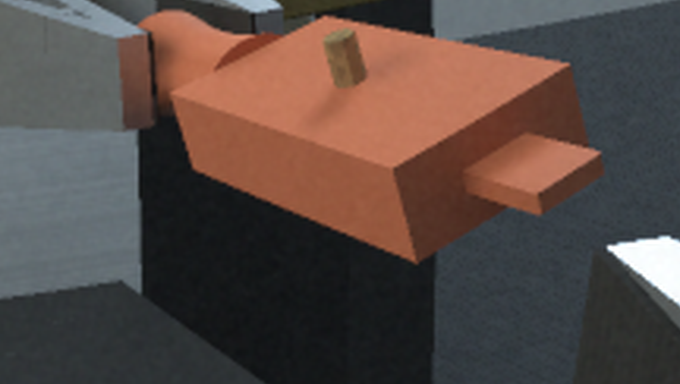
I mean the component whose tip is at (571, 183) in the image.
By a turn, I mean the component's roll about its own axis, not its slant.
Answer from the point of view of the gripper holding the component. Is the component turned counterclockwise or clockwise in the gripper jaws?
clockwise
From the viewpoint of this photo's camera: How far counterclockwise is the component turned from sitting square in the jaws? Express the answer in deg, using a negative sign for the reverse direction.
14
